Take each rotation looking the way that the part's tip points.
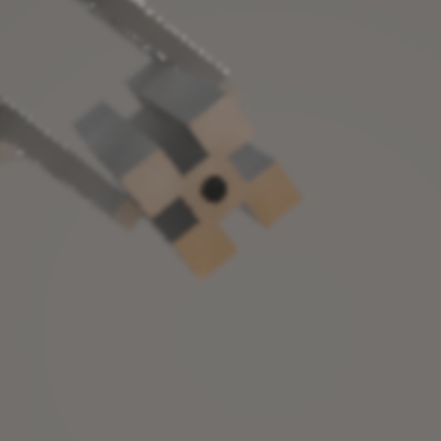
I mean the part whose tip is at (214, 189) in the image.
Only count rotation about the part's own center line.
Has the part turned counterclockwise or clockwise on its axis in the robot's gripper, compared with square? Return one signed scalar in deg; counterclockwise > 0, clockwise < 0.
11
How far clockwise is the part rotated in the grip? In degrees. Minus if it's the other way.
-11
